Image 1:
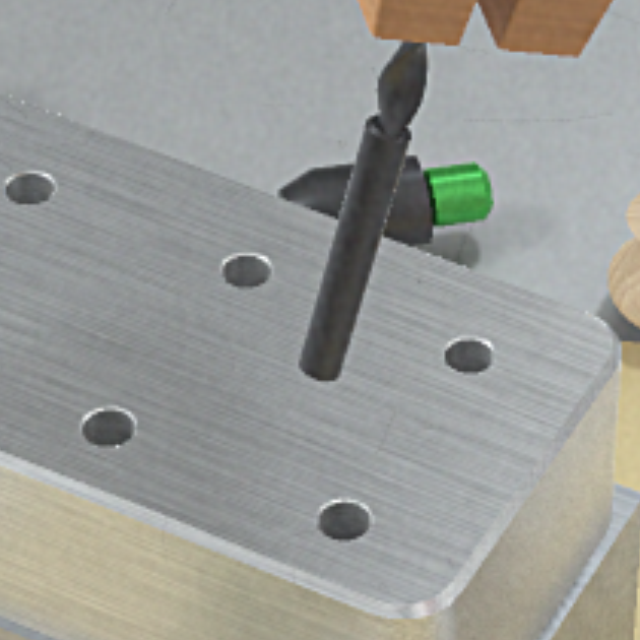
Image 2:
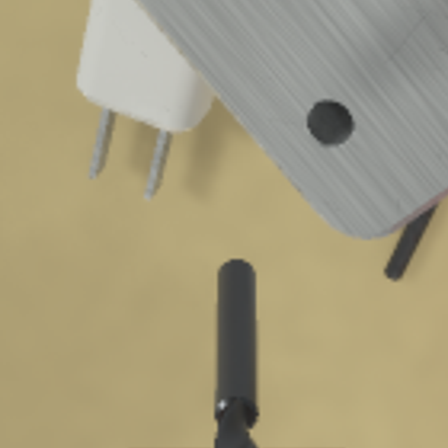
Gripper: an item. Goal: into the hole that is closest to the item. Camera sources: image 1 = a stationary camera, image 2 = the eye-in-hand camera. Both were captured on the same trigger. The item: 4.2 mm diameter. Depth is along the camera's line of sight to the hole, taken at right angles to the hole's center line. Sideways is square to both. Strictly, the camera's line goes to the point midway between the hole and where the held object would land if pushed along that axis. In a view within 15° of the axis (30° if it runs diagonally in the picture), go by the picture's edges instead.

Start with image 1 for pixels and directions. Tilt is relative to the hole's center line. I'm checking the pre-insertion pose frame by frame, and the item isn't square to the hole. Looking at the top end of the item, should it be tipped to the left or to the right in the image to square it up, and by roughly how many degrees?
To the left, about 16.2°

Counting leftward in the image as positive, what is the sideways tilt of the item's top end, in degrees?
-16.2°

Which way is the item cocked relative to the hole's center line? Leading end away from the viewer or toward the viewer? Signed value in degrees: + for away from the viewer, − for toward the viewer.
-5.6

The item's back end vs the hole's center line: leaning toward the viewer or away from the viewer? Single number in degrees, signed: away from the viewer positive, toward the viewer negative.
5.6

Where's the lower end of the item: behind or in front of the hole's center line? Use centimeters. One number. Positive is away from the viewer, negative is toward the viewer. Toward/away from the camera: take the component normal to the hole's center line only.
-0.60

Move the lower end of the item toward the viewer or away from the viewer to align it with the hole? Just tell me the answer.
away

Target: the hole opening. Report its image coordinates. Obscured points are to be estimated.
[344, 519]

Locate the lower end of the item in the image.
[318, 370]

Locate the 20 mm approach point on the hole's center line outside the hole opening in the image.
[334, 387]

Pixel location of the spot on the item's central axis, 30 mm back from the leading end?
[393, 113]

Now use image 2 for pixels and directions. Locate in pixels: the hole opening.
[329, 124]

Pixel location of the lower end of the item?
[236, 274]

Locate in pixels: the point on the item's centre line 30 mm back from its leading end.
[236, 424]

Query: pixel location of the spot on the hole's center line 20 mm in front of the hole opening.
[283, 198]

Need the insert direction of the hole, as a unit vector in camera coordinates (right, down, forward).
[0.29, -0.60, 0.74]

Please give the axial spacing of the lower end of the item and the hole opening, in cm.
2.82 cm

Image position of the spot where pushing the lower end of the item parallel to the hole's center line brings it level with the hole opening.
[305, 164]

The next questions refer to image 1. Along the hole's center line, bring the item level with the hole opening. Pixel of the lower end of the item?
[334, 561]

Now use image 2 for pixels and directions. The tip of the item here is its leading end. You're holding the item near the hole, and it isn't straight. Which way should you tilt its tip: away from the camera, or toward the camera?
toward

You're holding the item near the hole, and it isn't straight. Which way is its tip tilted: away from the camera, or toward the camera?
away
